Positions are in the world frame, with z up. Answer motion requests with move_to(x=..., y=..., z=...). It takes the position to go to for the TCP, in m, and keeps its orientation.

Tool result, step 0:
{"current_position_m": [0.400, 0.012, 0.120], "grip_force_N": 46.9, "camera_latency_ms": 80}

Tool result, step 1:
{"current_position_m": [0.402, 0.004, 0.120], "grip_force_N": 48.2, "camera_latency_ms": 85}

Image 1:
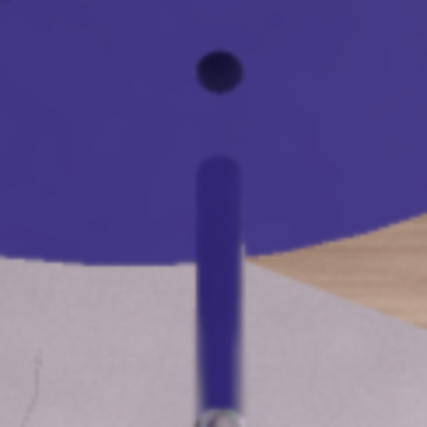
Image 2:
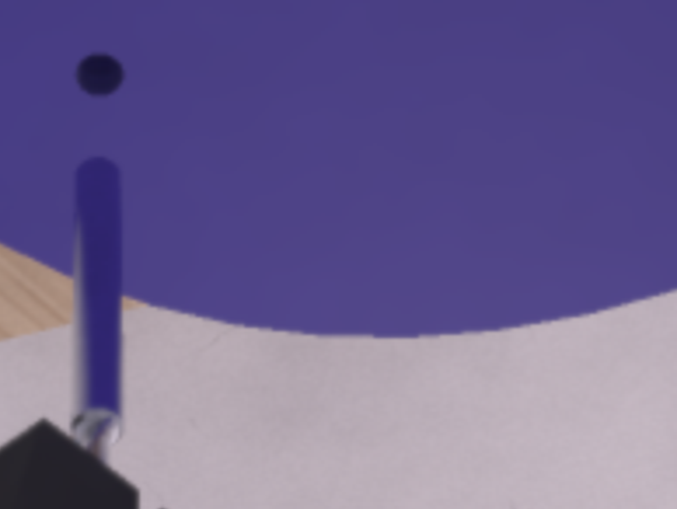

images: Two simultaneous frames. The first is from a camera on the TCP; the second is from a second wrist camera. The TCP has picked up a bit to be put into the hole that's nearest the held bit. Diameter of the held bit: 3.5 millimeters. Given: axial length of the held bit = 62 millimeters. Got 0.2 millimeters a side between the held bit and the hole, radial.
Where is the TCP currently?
[0.402, 0.004, 0.120]

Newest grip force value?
48.2 N

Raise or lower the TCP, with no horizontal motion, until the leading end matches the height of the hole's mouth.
move_to(x=0.402, y=0.004, z=0.107)

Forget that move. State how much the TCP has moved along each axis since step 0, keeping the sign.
[0.002, -0.008, 0.000]
